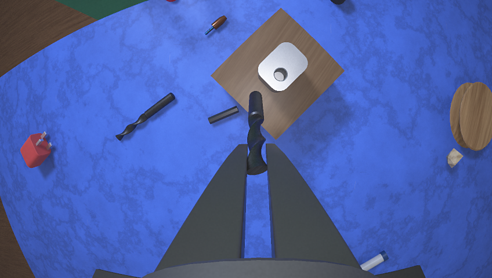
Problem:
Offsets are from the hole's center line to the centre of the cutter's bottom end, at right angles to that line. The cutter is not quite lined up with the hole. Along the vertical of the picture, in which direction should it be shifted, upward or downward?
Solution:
Upward
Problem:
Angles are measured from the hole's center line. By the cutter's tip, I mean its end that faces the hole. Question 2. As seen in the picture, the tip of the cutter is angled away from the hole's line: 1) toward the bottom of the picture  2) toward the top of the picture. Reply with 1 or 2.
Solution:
2
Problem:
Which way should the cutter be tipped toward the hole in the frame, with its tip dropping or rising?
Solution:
dropping
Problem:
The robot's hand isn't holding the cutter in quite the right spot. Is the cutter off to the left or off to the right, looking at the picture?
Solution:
It's off to the left.
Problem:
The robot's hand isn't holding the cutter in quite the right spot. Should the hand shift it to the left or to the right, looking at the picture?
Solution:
It should shift it to the right.
